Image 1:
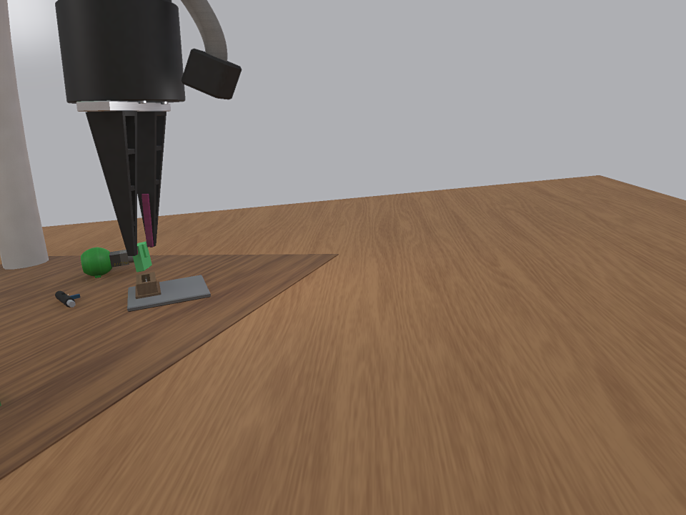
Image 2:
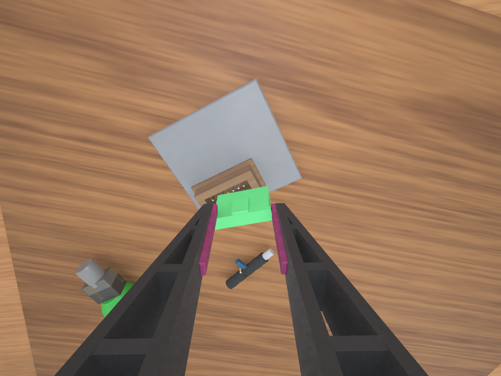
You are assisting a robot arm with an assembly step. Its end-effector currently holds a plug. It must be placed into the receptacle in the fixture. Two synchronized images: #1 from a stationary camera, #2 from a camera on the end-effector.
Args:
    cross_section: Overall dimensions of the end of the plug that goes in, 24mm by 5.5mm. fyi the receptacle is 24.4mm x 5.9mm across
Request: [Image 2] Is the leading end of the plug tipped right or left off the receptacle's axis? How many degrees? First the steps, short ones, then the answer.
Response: Leading end at (243, 195)
10 mm back along its center line: (242, 207)
If it were straight, that would be at (244, 206)
The difference has a component of 1.1 px left
At about 2.27 px/mm, that's 1.1 / 2.27 = 0.5 mm
Its tail end leans asin(0.5 / 10) = 3° that way, so its leading end points right
Answer: Right, 3°
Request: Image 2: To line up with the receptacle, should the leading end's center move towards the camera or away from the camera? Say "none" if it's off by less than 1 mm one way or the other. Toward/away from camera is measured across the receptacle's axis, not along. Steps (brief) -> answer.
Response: Image 2: leading end at (243, 195), receptacle at (228, 194)
Image 1: leading end at (144, 268), receptacle at (145, 278)
Let g be the gap along the axis, d the offset away from image 2's camera, and s the offset to the right in image 2
s ≈ 7.8 mm
In image 2 it looks -0.4 mm out along the axis: 0.49 g + 0.87 d - 0.05 s = -0.4
In image 1 it looks 6.7 mm out along the axis: 0.98 g + 0.11 d - 0.19 s = 6.7
Solving: g = 8.9 mm, d = -5.0 mm
Answer: Away
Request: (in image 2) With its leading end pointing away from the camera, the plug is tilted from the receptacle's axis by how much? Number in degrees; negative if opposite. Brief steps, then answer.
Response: Leading end at (243, 195)
10 mm back along its center line: (242, 207)
If it were straight, that would be at (244, 206)
The difference has a component of 1.9 px away from the camera
At about 1.93 px/mm, that's 1.9 / 1.93 = 1.0 mm
Its tail end leans asin(1.0 / 10) = 6° that way, so its leading end points towards the camera
Answer: -6
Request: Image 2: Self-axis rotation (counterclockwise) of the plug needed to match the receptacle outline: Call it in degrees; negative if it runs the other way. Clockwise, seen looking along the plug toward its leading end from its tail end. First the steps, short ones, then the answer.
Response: Across its leading end, its midline runs from (219, 199) to (268, 190)
Matched to the receptacle, that would run from (221, 203) to (267, 185)
So it's rolled about 13° clockwise
Answer: 13
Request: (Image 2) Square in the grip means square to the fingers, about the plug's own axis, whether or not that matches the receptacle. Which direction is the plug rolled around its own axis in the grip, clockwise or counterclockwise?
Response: Counterclockwise
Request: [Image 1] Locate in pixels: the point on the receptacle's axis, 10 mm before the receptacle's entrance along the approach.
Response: (143, 264)
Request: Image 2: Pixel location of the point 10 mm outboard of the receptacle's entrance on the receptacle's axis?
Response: (227, 204)
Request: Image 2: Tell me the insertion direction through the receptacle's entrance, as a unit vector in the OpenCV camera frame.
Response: [-0.03, -0.47, 0.88]
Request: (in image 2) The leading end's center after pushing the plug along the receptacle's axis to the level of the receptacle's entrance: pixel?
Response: (243, 186)
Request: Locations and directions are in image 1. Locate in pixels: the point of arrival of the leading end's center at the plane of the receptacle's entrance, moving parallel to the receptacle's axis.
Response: (146, 280)
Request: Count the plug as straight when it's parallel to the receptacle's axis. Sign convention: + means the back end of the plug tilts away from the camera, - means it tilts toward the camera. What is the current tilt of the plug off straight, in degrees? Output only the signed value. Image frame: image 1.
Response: +5
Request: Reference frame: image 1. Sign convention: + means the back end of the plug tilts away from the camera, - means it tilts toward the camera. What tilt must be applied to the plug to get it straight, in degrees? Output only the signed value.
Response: -5
